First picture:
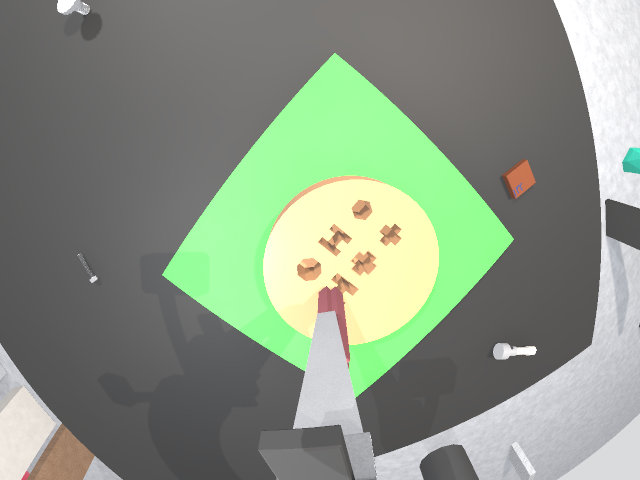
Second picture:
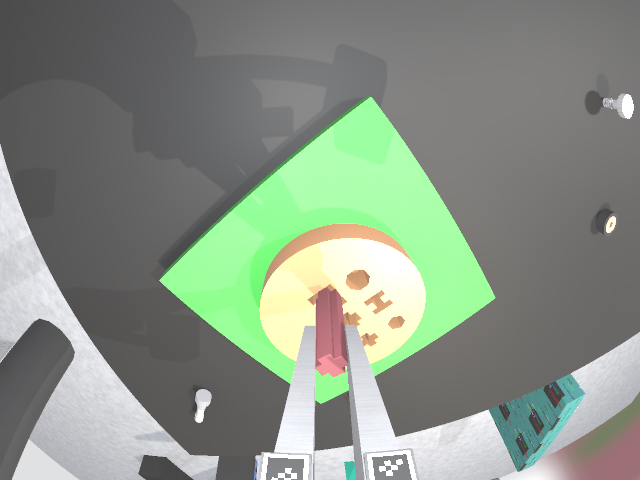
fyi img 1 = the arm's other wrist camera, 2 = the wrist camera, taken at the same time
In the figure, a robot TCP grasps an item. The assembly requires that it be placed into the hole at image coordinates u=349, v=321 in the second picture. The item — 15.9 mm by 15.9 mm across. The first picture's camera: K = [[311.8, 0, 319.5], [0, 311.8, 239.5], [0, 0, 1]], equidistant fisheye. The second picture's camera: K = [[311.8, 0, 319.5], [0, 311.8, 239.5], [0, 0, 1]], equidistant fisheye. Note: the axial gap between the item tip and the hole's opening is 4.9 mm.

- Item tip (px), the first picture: (330, 296)
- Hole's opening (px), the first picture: (364, 264)
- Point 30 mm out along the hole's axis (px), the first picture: (374, 282)
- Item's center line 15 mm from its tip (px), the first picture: (330, 308)
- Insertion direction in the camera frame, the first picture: [-0.06, -0.30, 0.95]
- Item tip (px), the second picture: (328, 297)
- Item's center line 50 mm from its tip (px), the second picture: (330, 344)
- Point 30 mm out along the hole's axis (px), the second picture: (354, 349)
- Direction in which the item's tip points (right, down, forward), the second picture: [0.00, -0.36, 0.93]
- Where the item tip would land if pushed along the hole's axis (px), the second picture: (328, 293)
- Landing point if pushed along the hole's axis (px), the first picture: (329, 292)
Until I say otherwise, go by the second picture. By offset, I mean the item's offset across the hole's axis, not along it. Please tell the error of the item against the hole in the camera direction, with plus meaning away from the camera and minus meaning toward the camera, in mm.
-30 mm
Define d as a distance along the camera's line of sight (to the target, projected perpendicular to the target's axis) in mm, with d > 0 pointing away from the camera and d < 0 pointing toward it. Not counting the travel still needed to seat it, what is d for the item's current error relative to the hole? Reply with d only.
-30
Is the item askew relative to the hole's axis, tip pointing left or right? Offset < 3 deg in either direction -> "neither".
neither
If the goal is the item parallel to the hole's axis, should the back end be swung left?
No
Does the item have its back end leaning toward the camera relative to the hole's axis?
Yes
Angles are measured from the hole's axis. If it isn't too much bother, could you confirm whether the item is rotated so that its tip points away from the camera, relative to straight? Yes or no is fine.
Yes
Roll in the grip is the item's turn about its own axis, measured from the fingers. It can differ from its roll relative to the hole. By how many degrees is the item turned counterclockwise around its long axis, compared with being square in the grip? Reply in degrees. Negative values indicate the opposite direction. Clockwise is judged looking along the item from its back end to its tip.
32
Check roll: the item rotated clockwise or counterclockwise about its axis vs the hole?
Clockwise
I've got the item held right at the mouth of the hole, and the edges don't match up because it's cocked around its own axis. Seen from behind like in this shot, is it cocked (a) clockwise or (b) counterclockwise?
a
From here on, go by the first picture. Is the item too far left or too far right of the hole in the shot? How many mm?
Left, 29 mm
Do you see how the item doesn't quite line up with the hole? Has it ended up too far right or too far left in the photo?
It's ended up too far left.
